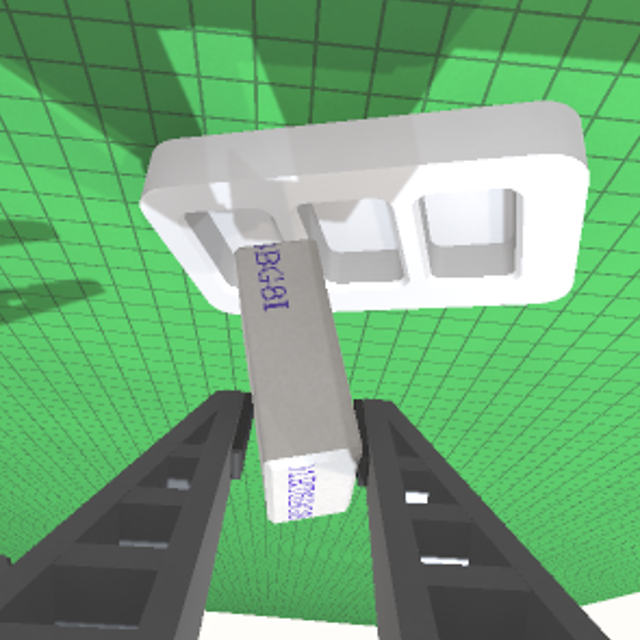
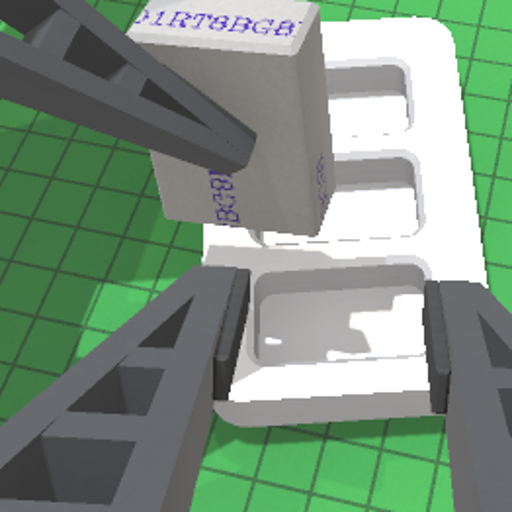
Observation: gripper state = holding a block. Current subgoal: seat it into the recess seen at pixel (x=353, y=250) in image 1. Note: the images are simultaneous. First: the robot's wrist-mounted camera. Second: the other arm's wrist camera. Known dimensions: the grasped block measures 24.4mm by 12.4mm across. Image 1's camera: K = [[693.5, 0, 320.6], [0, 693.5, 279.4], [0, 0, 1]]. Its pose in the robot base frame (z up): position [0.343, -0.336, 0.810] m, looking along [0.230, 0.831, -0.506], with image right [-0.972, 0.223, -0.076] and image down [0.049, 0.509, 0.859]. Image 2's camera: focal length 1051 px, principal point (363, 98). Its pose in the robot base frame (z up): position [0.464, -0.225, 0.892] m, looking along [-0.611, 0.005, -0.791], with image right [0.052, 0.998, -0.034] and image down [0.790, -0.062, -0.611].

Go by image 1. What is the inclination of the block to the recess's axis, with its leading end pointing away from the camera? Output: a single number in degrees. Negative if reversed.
+5
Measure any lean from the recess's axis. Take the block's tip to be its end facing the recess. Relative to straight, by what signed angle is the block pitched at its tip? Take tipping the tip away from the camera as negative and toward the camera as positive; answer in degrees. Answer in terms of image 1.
-5°
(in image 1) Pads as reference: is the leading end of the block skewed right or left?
left
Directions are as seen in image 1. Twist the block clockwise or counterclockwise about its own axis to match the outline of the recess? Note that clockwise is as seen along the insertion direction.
counterclockwise
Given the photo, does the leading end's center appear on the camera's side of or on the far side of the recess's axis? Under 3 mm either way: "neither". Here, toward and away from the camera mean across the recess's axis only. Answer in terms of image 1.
camera's side
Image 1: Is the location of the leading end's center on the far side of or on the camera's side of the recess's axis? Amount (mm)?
camera's side, 9 mm
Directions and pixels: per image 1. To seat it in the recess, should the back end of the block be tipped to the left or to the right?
left
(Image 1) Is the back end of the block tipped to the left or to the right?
right
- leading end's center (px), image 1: (276, 285)
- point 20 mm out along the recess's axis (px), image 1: (347, 348)
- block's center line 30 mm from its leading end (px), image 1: (306, 461)
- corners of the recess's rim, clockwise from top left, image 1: (293, 208), (385, 201), (405, 285), (328, 289)
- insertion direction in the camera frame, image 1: [0.08, -0.86, 0.51]
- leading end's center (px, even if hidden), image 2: (252, 204)
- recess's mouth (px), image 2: (335, 195)
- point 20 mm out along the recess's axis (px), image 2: (328, 127)
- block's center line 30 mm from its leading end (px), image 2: (226, 44)
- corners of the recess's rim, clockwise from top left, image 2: (255, 162), (413, 152), (420, 231), (254, 241)
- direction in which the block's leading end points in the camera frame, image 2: [0.06, 0.79, 0.60]
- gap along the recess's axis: 14 mm
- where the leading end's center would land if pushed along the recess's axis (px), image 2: (262, 250)
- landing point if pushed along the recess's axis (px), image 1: (285, 214)
